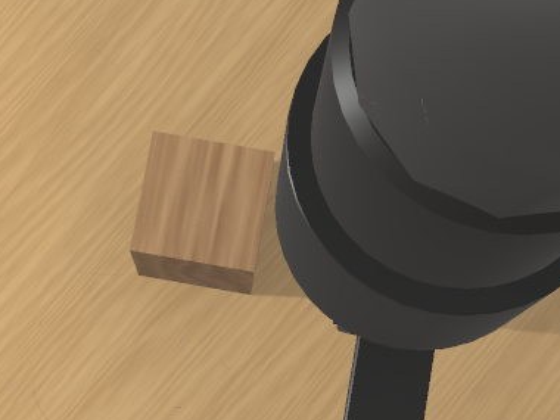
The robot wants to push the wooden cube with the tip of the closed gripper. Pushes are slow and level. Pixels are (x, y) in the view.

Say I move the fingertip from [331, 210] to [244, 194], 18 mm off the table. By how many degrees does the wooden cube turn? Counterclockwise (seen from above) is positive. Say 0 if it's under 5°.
8
